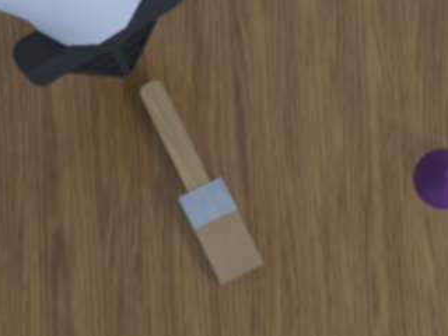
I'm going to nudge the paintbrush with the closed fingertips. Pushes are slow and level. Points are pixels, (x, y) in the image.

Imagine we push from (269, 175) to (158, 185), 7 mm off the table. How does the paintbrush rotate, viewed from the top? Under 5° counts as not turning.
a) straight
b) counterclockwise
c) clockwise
b
